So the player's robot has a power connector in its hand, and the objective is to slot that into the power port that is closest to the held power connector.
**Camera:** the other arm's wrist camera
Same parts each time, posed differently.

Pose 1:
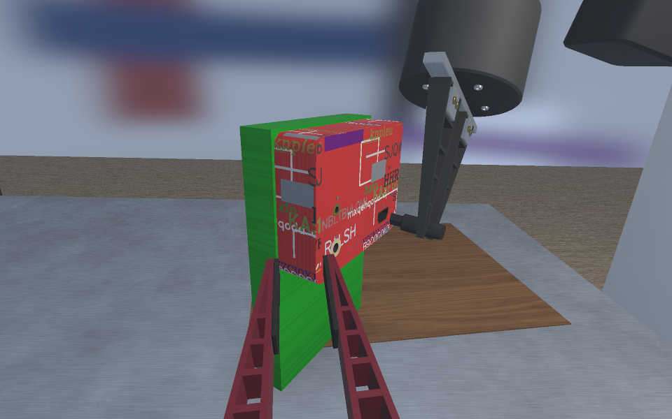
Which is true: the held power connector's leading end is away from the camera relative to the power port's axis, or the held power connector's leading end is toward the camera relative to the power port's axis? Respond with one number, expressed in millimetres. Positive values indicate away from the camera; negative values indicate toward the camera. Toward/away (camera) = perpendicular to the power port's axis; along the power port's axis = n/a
-2

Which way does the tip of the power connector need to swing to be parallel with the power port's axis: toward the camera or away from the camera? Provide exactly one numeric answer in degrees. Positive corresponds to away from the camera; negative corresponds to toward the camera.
3
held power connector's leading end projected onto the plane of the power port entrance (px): [381, 216]

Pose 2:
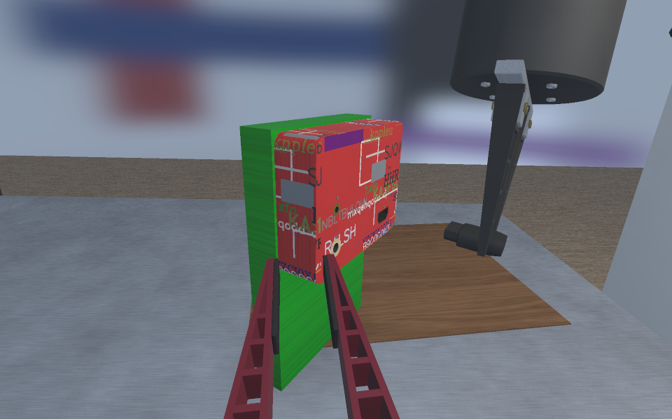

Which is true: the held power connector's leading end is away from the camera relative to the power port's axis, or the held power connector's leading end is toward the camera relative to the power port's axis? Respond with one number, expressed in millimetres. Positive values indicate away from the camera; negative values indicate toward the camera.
0

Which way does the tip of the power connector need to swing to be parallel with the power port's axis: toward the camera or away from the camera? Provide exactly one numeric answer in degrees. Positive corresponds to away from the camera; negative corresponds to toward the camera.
1
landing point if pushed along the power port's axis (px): [383, 215]

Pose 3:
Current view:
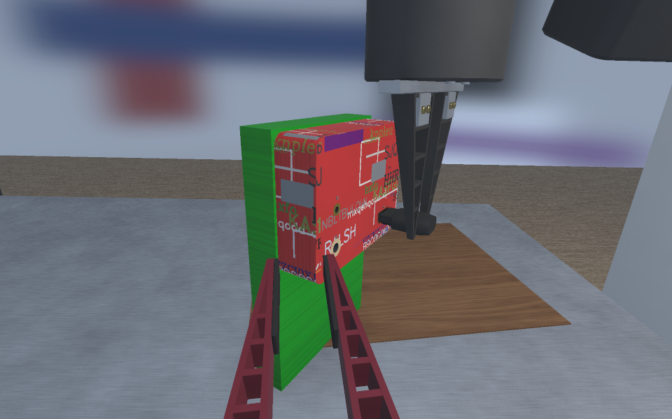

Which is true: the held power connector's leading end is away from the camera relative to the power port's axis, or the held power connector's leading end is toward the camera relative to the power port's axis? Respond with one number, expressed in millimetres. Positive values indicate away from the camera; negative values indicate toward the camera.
0

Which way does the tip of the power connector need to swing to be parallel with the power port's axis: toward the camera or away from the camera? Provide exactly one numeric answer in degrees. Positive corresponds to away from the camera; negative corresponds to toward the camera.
0
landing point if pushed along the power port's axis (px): [383, 215]

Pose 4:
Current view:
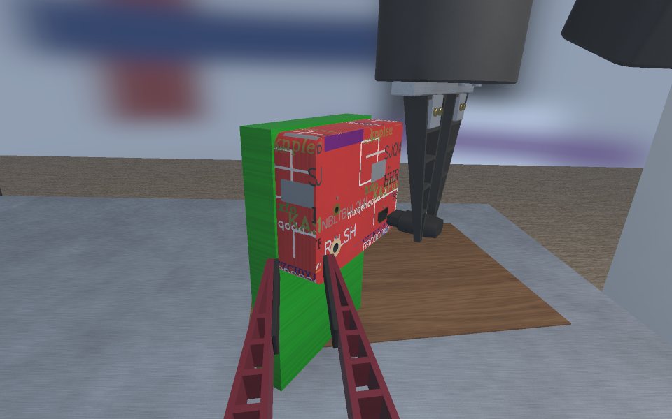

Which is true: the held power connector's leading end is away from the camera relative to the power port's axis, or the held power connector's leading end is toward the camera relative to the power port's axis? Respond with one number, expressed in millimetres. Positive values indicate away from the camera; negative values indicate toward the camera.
0

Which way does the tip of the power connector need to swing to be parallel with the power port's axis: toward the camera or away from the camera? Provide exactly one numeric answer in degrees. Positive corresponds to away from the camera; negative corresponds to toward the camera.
0
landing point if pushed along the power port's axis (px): [382, 215]

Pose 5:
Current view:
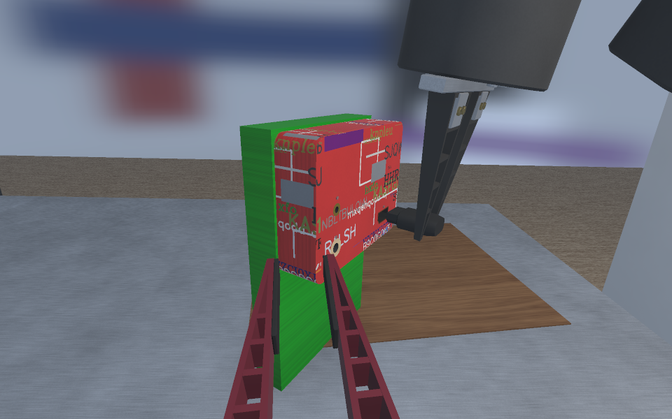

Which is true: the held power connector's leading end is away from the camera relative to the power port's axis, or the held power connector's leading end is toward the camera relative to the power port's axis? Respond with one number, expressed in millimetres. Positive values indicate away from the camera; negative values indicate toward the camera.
-4

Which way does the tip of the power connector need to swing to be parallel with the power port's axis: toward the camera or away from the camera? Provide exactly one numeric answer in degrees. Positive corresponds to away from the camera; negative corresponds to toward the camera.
-3
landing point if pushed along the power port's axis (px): [381, 212]
